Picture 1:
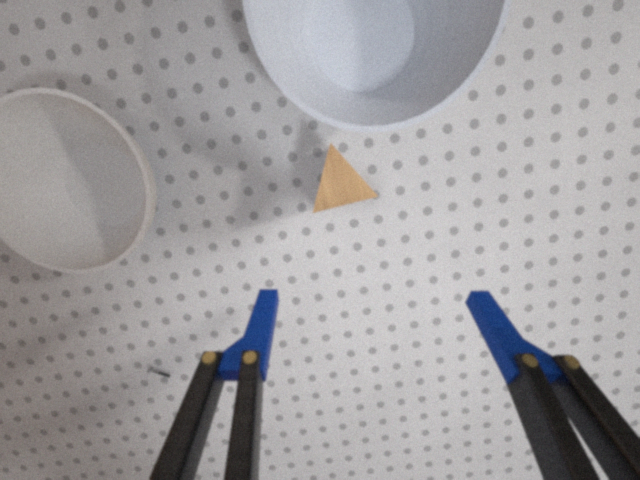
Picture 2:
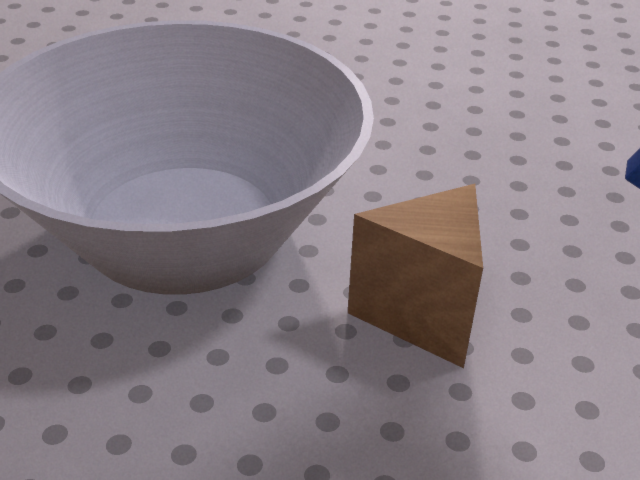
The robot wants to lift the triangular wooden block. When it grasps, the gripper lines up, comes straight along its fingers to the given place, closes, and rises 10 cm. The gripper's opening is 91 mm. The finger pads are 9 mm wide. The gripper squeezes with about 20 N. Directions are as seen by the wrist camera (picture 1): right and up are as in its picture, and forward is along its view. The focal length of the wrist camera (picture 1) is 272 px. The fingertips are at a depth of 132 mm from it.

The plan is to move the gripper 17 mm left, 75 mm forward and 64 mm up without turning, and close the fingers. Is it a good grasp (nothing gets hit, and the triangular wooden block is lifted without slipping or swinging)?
Yes

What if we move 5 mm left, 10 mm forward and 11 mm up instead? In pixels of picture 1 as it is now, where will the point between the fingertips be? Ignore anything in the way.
(358, 270)

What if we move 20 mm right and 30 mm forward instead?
(396, 285)
